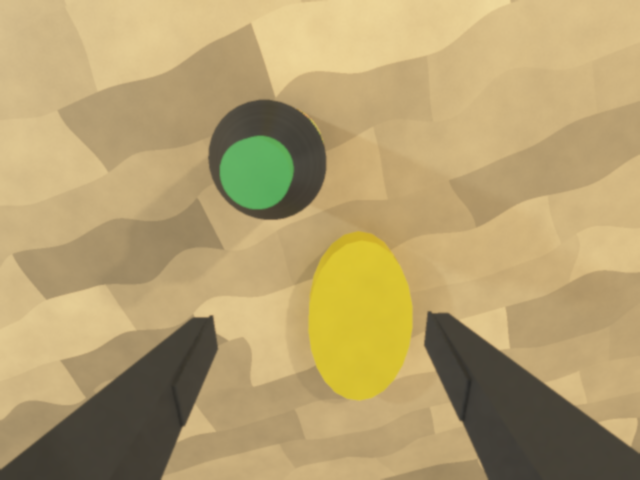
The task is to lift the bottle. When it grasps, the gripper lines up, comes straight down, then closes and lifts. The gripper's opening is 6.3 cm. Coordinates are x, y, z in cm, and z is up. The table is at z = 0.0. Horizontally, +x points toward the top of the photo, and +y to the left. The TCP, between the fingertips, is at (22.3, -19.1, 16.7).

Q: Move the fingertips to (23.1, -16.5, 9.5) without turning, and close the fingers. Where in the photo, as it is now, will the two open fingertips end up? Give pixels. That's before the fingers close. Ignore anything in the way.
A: (202, 230) and (328, 228)

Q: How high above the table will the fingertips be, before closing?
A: 9.5 cm

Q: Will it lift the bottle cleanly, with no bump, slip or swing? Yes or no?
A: No

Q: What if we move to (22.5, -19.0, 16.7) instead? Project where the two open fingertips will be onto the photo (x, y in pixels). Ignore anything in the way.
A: (211, 326) and (422, 322)

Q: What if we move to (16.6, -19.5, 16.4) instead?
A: (245, 456) and (416, 453)

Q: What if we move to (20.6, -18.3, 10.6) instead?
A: (238, 285) and (366, 283)

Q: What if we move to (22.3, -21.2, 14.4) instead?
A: (290, 294) and (462, 291)
